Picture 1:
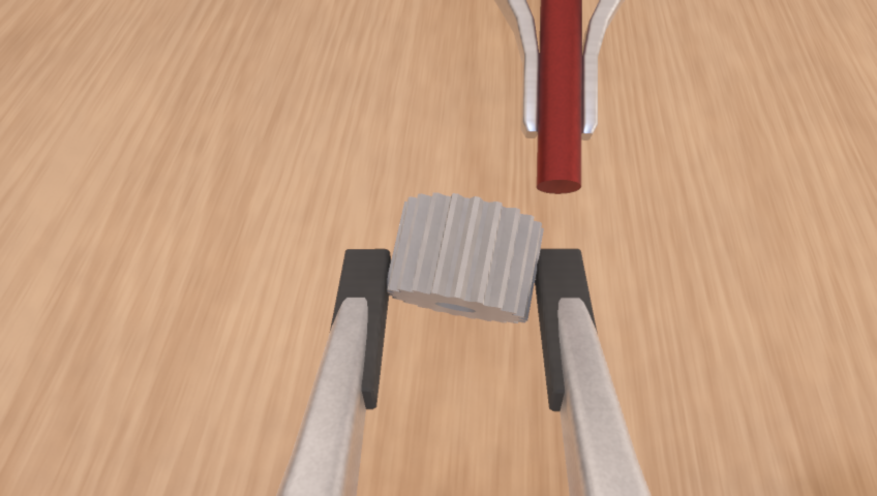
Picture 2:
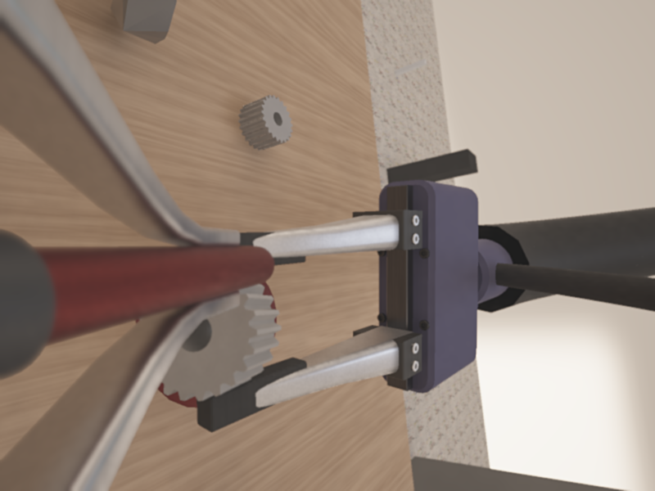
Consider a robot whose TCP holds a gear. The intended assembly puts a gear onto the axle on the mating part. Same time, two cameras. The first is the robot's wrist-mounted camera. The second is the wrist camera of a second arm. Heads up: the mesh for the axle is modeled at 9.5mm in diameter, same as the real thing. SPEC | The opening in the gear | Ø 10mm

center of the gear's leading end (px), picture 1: (473, 218)
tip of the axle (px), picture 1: (558, 187)
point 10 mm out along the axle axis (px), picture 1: (558, 232)
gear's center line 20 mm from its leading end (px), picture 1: (457, 298)
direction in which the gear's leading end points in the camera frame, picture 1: [0.20, -0.96, 0.20]
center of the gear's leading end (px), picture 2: (193, 332)
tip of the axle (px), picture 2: (256, 265)
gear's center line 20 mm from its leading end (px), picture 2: (225, 328)
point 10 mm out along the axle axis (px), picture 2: (268, 263)
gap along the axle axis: 2.7 mm
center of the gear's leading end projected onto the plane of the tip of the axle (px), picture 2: (188, 334)
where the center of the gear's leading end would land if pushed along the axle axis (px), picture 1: (473, 207)

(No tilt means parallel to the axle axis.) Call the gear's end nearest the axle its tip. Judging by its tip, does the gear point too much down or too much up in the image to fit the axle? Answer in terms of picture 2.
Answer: up

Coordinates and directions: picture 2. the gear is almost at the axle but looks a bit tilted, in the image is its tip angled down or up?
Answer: its tip is angled up.

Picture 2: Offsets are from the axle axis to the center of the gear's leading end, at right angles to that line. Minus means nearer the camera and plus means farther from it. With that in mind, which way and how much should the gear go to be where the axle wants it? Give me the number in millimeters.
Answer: -22.4 mm

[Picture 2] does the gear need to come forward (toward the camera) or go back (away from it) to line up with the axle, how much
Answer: forward, 22.4 mm

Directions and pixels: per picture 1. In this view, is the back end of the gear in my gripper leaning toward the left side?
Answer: Yes

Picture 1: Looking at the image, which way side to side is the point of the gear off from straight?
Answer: Right
